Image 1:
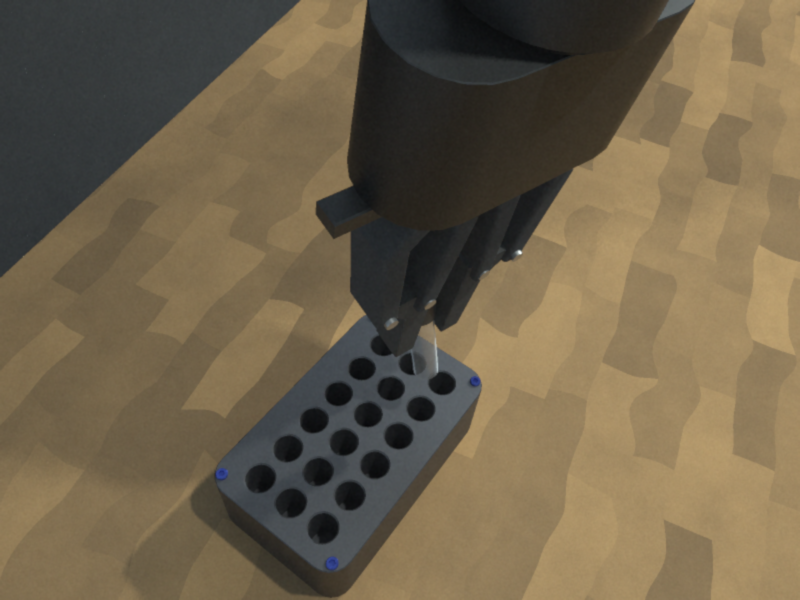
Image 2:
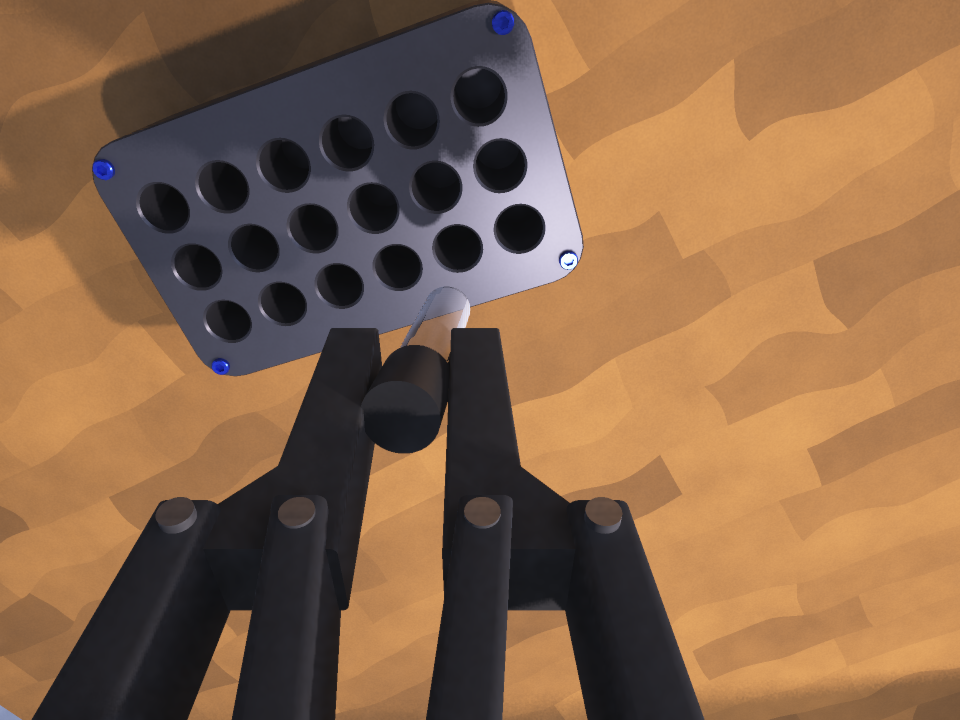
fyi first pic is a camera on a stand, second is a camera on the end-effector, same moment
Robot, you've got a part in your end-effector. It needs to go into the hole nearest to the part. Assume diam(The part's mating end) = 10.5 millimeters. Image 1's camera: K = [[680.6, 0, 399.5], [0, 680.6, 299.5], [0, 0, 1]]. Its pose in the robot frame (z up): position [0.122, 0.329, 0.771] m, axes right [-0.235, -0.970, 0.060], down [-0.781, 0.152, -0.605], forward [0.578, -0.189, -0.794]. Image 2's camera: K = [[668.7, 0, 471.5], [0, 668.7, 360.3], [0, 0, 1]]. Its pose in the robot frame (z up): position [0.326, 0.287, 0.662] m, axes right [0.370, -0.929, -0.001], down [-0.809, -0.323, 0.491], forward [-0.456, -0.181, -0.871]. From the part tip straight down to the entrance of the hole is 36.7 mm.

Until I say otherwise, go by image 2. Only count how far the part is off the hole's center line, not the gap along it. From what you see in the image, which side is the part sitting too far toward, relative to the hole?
The left

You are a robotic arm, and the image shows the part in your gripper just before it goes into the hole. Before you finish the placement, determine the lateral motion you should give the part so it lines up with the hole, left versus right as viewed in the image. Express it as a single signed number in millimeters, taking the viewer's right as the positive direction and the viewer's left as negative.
+1.4 mm

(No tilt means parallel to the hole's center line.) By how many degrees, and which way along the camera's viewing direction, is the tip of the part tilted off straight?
6° away from the camera

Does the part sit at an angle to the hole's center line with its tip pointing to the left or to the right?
right

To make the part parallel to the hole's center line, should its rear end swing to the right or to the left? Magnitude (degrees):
6° right

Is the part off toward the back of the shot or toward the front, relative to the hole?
Toward the back

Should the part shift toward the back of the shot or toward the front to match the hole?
Toward the front
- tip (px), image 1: (426, 370)
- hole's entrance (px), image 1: (420, 408)
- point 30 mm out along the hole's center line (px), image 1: (426, 375)
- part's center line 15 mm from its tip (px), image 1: (423, 350)
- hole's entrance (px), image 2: (457, 248)
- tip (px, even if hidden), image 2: (447, 307)
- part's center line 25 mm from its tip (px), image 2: (430, 347)
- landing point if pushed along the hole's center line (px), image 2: (452, 251)
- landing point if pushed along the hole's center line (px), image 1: (419, 411)
